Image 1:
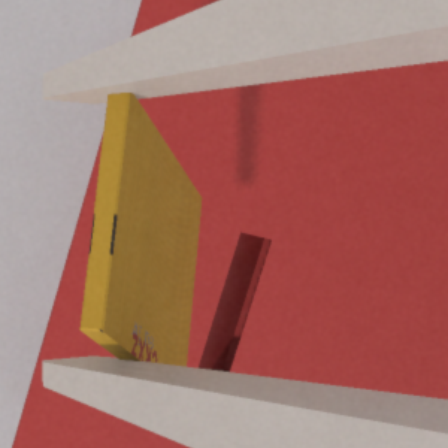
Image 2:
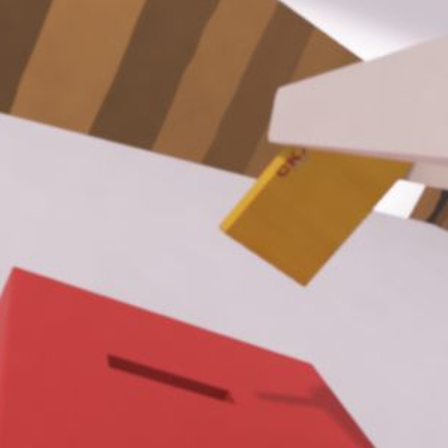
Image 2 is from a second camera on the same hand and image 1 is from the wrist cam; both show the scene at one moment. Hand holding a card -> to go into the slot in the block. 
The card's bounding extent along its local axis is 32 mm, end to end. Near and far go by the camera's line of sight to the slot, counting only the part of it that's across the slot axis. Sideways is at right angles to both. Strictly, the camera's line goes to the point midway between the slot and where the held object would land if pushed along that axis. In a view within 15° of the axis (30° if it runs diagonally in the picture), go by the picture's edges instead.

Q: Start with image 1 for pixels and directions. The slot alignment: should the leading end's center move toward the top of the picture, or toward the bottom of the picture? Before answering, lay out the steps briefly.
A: Leading end at [183, 294], slot at [228, 324]
Gap along the axis ≈ 28.1 mm
Pushed straight in, it lands at [250, 296]
Its miss has a component of 27.9 px toward the top of the picture
Scale that way ≈ 7.15 px/mm
Offset = 27.9 / 7.15 = 3.9 mm
Answer: Down
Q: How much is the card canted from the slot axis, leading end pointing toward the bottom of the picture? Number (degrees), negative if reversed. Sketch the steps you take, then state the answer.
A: Leading end at [183, 294]
30 mm back along its center line: [111, 213]
If it were straight, that would be at [81, 290]
The difference has a component of 76.8 px toward the top of the picture
At about 10.4 px/mm, that's 76.8 / 10.4 = 7.4 mm
Its tail end leans asin(7.4 / 30) = 14° that way, so its leading end points toward the bottom of the picture
Answer: 14
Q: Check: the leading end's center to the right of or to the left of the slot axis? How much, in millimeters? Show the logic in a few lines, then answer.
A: Leading end at [183, 294], slot at [228, 324]
Gap along the axis ≈ 28.1 mm
Pushed straight in, it lands at [250, 296]
Its miss has a component of 23.1 px to the right
Scale that way ≈ 7.94 px/mm
Offset = 23.1 / 7.94 = 2.9 mm
Answer: Right, 2.9 mm
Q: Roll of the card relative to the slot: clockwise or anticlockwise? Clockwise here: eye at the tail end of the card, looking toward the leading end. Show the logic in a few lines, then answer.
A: Across its leading end, its midline runs from [174, 293] to [193, 294]
Matched to the slot, that would run from [174, 291] to [193, 296]
So it's rolled about 15° anticlockwise
Answer: Anticlockwise
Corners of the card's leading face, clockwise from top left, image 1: [183, 198], [202, 198], [184, 395], [164, 393]
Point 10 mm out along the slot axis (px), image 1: [206, 325]
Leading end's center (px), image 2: [263, 259]
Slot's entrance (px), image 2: [171, 379]
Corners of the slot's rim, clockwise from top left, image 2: [106, 353], [229, 390], [236, 405], [109, 367]
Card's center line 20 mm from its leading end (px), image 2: [338, 171]
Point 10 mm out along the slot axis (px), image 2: [194, 333]
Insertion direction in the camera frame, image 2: [-0.40, 0.90, 0.16]
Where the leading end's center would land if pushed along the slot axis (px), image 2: [196, 391]
